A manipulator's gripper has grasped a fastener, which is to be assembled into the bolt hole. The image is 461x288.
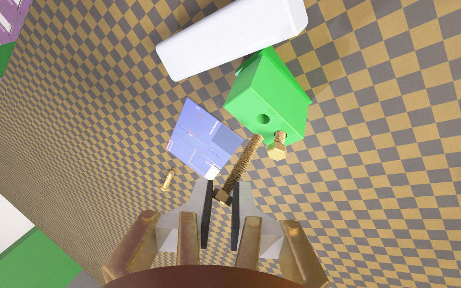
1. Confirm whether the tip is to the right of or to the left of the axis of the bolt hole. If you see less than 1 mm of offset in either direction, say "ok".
ok

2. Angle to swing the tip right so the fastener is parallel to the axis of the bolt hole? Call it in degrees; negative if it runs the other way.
-14

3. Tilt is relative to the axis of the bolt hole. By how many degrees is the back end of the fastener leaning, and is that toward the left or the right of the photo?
14°, toward the left.

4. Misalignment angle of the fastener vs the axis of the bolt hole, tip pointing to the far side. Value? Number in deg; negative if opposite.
-23

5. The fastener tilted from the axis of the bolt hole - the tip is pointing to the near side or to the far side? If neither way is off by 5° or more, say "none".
Near side

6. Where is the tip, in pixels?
(258, 135)

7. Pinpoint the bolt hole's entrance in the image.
(263, 119)

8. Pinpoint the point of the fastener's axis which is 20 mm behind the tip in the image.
(239, 168)

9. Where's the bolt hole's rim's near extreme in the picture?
(264, 114)

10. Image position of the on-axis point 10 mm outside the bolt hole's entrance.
(259, 131)

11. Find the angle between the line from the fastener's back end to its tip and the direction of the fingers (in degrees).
50

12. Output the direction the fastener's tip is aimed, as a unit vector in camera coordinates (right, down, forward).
[0.52, -0.83, 0.23]

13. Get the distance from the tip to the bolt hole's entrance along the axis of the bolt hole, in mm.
12.2

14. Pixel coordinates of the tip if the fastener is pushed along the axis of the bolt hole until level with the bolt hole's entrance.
(263, 120)
